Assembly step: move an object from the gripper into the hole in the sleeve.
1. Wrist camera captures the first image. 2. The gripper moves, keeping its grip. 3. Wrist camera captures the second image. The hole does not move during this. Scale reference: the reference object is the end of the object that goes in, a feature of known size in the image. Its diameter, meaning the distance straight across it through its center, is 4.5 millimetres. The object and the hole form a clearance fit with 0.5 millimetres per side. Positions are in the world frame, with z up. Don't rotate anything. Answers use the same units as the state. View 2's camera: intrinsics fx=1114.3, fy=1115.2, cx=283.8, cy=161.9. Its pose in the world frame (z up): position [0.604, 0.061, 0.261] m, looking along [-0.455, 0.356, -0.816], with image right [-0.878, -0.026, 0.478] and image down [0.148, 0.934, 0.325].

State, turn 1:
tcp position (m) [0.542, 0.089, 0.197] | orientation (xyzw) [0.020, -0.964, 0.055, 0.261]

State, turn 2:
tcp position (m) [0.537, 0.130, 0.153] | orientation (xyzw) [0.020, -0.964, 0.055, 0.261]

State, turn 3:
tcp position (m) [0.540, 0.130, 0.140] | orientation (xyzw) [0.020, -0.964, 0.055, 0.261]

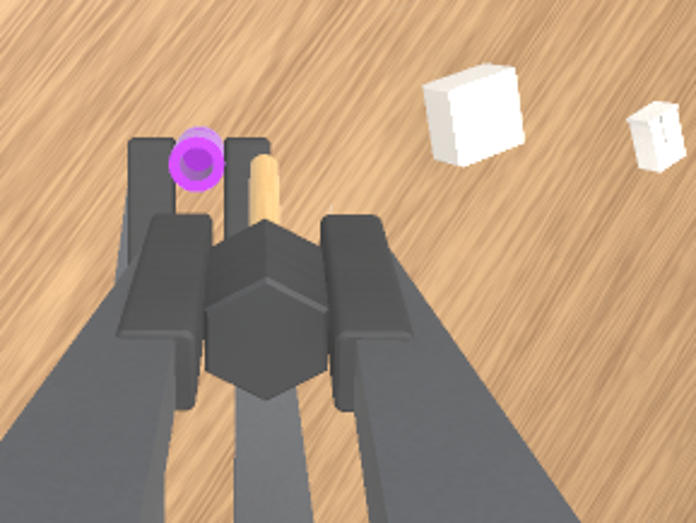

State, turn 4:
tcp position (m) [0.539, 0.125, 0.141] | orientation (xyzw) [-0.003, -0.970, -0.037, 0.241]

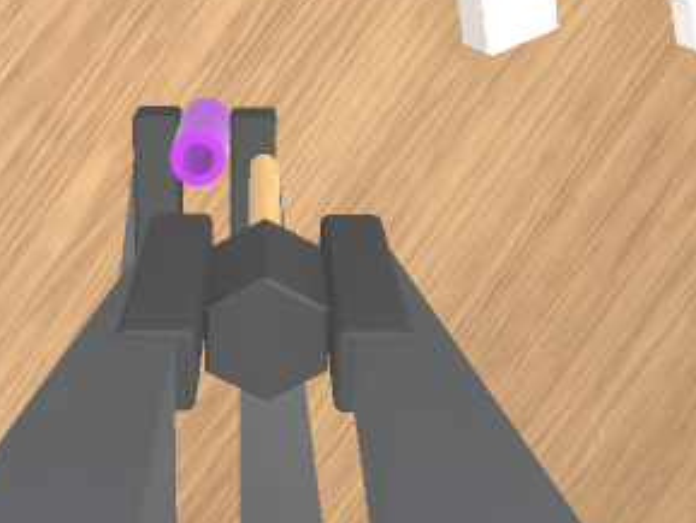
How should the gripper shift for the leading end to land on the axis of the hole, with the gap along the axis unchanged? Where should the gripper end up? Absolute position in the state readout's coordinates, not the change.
[0.548, 0.125, 0.136]
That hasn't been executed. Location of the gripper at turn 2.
[0.537, 0.130, 0.153]
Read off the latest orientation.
[-0.003, -0.970, -0.037, 0.241]
